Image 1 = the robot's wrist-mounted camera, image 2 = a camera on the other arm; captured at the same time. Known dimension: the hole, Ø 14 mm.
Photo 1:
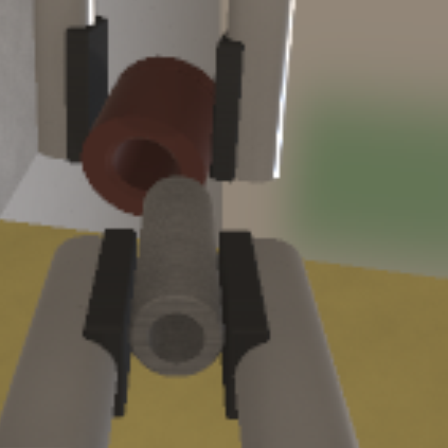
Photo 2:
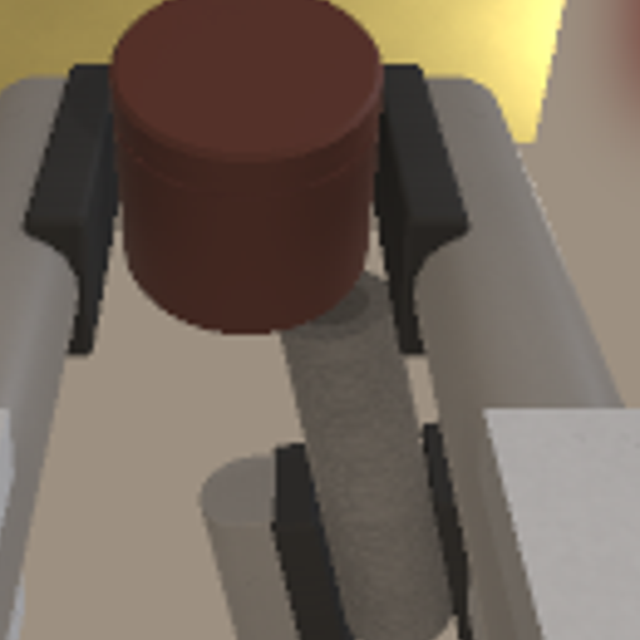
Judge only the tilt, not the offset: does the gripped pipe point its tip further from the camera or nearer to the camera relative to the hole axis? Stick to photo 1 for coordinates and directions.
further

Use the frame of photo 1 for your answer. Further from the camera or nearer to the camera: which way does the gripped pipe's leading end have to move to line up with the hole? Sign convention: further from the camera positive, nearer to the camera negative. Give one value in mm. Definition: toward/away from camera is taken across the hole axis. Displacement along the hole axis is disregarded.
3.4

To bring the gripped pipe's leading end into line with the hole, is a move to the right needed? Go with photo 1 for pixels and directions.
no

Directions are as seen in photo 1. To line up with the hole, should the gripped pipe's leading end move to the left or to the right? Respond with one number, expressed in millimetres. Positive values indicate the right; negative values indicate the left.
-9.5

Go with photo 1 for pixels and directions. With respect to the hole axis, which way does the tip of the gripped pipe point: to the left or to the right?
left

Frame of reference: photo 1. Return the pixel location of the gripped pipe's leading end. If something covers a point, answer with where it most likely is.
(177, 208)

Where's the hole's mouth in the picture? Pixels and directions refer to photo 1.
(142, 169)

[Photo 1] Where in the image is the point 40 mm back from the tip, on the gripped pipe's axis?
(176, 317)

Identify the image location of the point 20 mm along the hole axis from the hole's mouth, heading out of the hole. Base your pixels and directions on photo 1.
(116, 232)

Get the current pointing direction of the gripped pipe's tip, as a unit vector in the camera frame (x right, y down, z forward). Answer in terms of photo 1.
[0.02, -0.34, 0.94]

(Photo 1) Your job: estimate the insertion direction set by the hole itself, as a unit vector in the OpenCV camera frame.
[0.23, -0.59, 0.77]

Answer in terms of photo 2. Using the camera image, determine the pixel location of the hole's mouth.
(246, 233)

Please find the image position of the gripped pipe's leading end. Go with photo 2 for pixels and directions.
(333, 303)

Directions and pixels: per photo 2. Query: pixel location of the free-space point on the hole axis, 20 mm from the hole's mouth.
(246, 348)

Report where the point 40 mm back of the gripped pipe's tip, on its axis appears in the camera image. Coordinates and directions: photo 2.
(392, 574)

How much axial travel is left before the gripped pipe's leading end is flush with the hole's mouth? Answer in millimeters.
11.3 mm

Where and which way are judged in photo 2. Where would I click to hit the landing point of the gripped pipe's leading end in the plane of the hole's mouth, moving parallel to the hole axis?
(337, 236)

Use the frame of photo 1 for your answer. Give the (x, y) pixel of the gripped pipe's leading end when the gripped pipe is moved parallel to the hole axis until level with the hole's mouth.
(189, 173)

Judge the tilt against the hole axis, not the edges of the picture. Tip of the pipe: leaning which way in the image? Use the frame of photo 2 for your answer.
Left

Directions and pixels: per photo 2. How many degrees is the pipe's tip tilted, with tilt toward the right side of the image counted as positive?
-13°
